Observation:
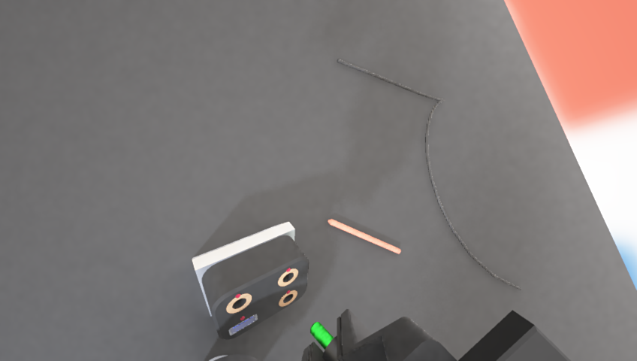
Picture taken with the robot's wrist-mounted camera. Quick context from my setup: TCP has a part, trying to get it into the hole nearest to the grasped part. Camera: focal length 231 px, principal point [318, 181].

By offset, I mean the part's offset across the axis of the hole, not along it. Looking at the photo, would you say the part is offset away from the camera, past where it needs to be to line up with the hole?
Yes
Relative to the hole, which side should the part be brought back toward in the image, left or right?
Right
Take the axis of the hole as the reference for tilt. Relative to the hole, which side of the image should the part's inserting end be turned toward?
Right
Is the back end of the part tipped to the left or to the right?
right
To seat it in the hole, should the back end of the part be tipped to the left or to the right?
left
